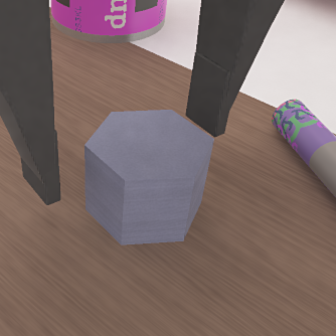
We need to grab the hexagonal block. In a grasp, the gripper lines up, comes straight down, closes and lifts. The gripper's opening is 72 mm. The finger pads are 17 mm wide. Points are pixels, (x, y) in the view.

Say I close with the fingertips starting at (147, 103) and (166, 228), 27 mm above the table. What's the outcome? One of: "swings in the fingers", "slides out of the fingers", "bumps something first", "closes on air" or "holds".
holds
